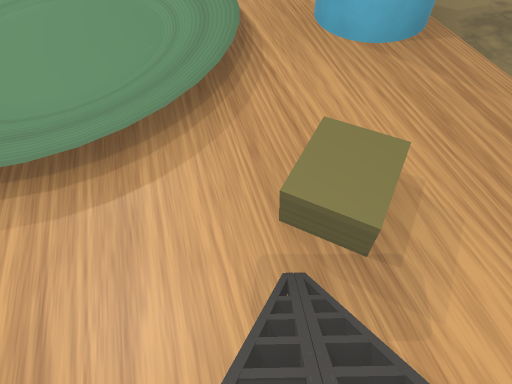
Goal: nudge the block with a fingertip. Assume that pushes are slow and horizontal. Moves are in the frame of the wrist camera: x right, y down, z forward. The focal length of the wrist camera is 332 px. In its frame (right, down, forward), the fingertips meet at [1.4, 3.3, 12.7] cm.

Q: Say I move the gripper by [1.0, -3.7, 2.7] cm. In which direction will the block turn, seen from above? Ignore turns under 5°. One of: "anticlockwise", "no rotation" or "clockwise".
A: clockwise

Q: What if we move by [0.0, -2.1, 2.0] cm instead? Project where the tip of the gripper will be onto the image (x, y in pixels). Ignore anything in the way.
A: [288, 218]
